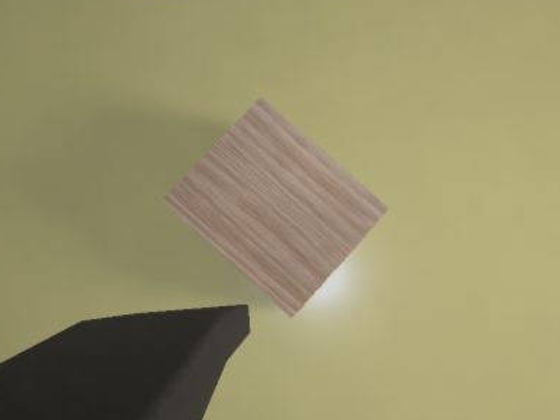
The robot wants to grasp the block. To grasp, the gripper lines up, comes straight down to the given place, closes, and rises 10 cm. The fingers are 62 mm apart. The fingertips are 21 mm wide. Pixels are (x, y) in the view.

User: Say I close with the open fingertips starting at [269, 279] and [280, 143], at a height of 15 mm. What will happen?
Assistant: A finger hits the block on the way in.
